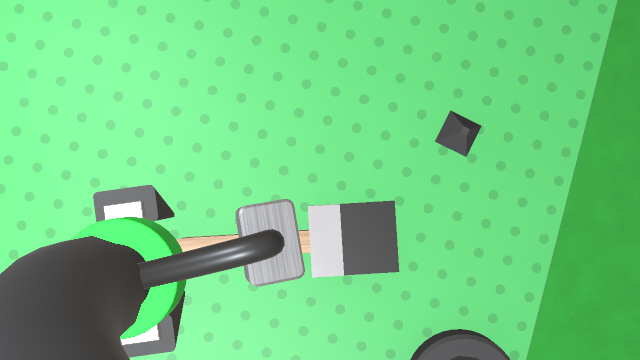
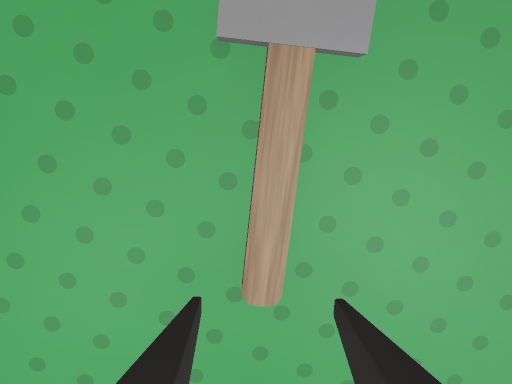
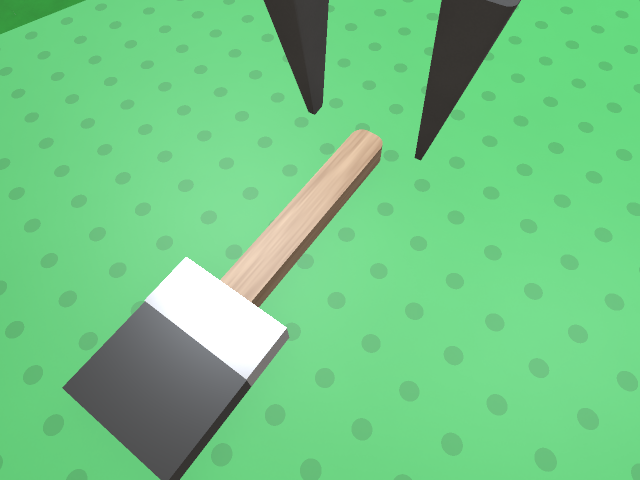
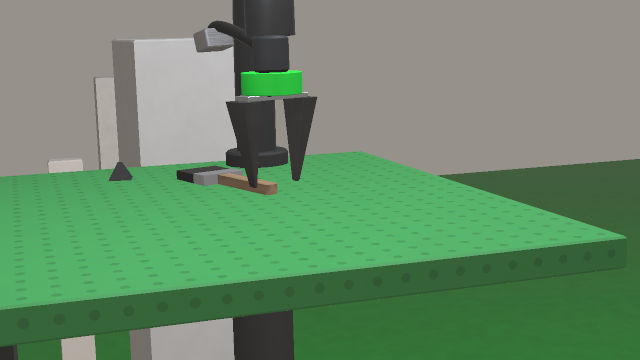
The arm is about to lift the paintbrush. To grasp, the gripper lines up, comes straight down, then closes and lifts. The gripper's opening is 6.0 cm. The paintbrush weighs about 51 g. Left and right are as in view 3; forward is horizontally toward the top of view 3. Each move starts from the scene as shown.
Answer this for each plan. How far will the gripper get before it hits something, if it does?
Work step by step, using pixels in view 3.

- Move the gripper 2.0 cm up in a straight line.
Path of the gripper's tip: [366, 131] to [369, 103]
Height above the table: 1.2 cm to 3.2 cm
Nothing is in the way.
Answer: All the way

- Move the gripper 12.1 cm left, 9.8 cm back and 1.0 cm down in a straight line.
Path of the gripper's tip: [366, 131] to [108, 314]
Height above the table: 1.2 cm to 0.2 cm
After 6.7 cm, a finger hits the paintbrush at [321, 217].
Answer: About 6.7 cm

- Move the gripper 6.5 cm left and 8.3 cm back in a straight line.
Path of the gripper's tip: [366, 131] to [229, 272]
Height above the table: 1.2 cm to 1.2 cm
Nothing is in the way.
Answer: All the way

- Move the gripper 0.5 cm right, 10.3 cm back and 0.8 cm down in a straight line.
Path of the gripper's tip: [366, 131] to [388, 320]
Height above the table: 1.2 cm to 0.4 cm
After 3.9 cm, a finger hits the paintbrush at [317, 172].
Answer: About 3.9 cm

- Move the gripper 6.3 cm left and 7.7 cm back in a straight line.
Path of the gripper's tip: [366, 131] to [236, 260]
Height above the table: 1.2 cm to 1.2 cm
Nothing is in the way.
Answer: All the way
